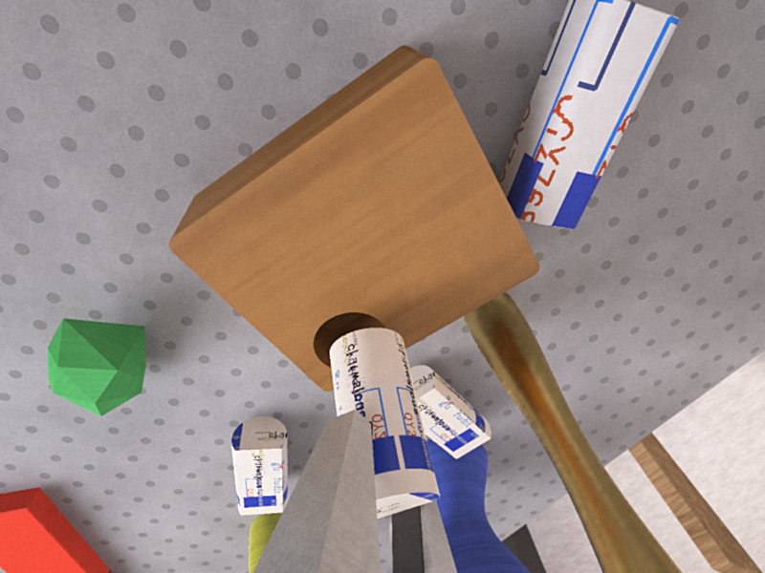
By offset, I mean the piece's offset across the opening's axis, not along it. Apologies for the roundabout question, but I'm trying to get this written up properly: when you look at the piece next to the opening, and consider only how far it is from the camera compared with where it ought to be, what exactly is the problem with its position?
It's too close to the camera
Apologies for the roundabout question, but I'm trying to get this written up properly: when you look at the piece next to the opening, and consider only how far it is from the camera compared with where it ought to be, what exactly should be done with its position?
Move it farther from the camera
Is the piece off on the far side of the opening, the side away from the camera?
No
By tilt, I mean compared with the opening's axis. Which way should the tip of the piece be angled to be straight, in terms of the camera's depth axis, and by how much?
Away from the camera, 19.1°
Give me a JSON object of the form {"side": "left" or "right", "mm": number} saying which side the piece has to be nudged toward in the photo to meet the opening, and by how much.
{"side": "left", "mm": 5}
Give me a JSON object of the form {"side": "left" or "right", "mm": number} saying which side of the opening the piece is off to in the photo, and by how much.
{"side": "right", "mm": 5}
